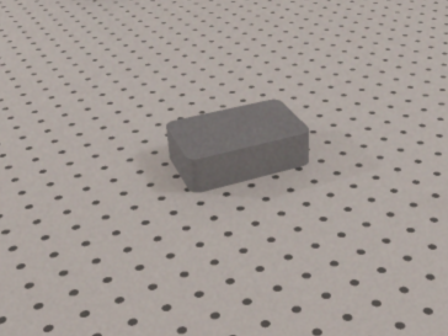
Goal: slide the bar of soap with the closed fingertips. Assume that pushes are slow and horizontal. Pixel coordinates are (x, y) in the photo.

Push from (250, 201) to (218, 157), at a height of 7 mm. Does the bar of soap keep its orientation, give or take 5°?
No
